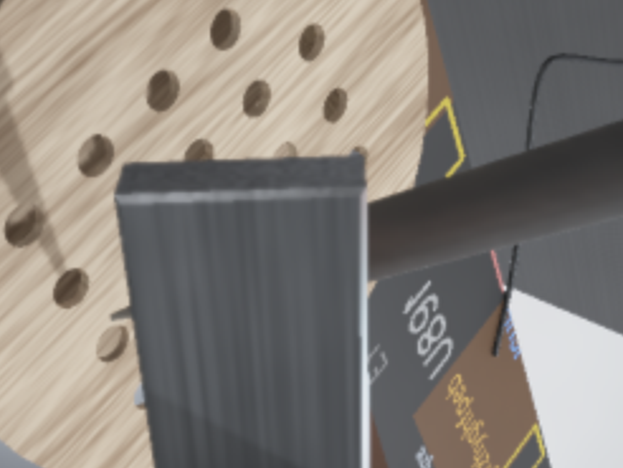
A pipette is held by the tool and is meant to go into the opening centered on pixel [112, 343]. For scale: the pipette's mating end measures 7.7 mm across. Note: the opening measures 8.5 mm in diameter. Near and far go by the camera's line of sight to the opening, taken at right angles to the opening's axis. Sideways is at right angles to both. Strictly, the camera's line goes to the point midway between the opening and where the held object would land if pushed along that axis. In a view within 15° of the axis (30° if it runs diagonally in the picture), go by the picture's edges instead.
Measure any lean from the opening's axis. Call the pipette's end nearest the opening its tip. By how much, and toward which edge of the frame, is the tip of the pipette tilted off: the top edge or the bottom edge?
27° toward the bottom edge
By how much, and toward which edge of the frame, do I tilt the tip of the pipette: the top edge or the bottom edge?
27° toward the top edge
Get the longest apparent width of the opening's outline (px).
41 px
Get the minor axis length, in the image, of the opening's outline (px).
28 px
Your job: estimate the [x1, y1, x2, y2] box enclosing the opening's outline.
[96, 324, 128, 362]
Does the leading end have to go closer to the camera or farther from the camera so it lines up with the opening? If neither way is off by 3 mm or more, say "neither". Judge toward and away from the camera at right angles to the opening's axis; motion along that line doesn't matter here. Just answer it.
Farther
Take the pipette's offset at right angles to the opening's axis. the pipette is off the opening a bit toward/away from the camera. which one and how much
toward, 11.9 mm
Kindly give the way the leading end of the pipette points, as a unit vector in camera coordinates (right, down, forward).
[-0.71, 0.21, 0.67]
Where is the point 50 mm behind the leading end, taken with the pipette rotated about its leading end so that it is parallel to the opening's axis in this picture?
[298, 430]
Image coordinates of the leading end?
[112, 317]
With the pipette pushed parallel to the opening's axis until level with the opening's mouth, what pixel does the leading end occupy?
[90, 303]
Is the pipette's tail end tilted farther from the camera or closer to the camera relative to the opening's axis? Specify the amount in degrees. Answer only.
Closer, 19 degrees
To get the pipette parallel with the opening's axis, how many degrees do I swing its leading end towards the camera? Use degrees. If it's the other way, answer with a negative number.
19
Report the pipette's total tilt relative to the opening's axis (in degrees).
33 degrees
